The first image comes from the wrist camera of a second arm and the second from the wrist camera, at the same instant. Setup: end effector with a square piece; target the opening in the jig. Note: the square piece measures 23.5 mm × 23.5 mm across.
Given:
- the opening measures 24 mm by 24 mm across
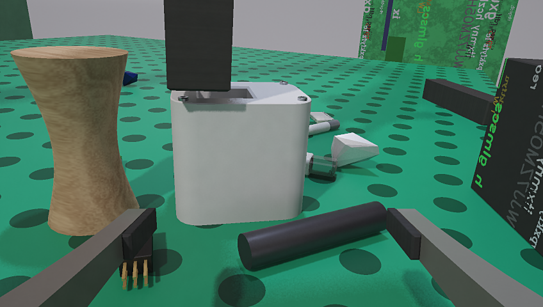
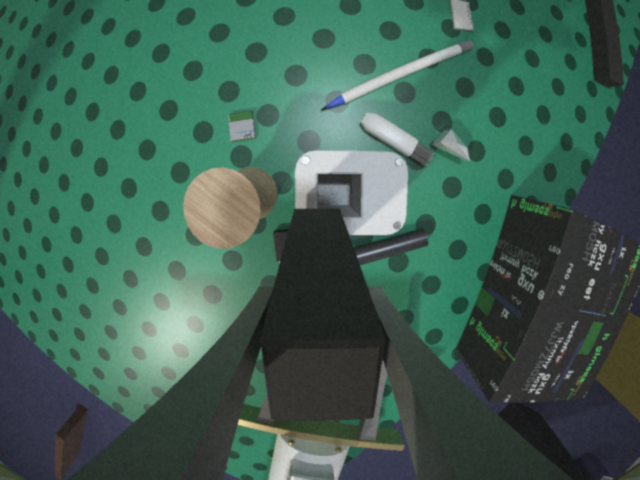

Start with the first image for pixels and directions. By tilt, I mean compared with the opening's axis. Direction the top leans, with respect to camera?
Toward the camera.
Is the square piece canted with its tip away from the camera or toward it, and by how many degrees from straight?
Tip away from the camera, 4°
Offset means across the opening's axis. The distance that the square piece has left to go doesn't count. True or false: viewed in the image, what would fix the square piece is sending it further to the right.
True
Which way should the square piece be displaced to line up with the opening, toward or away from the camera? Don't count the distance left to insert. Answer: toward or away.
away
